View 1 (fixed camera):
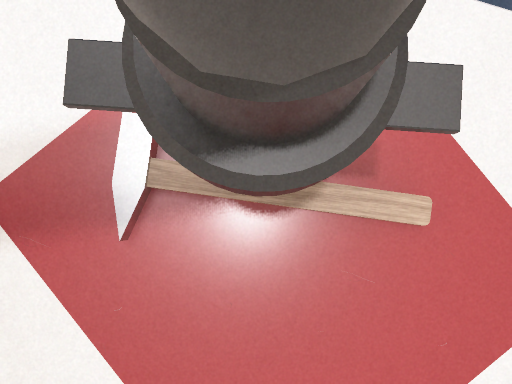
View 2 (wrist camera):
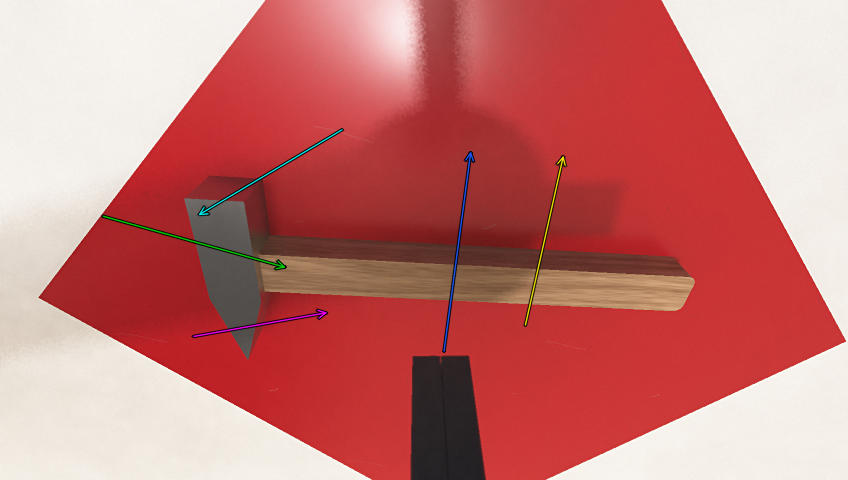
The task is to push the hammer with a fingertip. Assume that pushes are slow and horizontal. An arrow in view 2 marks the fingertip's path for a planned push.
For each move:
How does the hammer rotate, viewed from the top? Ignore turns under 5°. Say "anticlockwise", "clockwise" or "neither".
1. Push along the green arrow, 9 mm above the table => neither
